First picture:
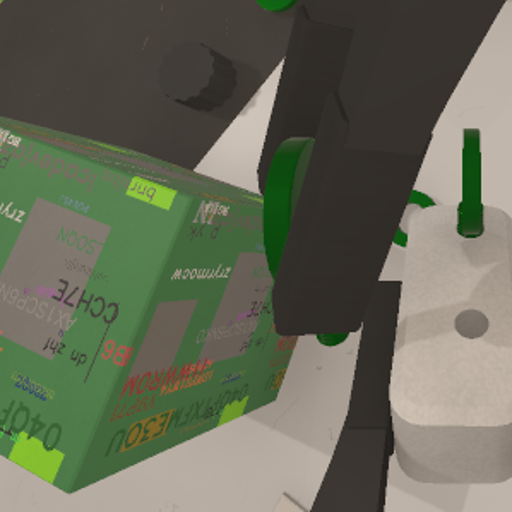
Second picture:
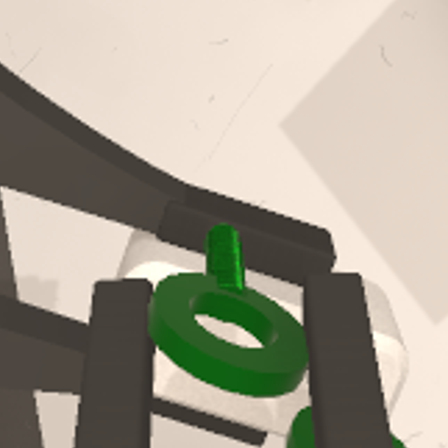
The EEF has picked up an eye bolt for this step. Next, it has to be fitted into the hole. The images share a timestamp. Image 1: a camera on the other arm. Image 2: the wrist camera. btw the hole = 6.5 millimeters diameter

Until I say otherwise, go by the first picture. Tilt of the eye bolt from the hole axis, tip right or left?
right
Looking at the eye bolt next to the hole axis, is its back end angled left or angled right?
left
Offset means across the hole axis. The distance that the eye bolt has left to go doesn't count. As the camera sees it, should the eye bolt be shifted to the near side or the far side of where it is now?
the far side
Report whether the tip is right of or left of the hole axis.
left
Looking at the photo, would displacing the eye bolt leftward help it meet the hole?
No
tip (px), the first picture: [334, 332]
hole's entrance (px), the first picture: [471, 323]
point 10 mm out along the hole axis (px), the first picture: [472, 287]
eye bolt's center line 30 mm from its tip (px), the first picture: [300, 204]
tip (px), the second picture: [223, 240]
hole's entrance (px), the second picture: [204, 363]
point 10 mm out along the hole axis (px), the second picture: [203, 400]
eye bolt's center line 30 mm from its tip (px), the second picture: [228, 337]
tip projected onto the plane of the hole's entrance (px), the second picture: [222, 228]
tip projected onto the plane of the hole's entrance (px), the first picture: [336, 348]
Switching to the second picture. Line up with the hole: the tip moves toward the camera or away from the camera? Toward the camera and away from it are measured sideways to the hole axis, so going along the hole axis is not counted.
away
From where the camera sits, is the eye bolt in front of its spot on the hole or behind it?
in front
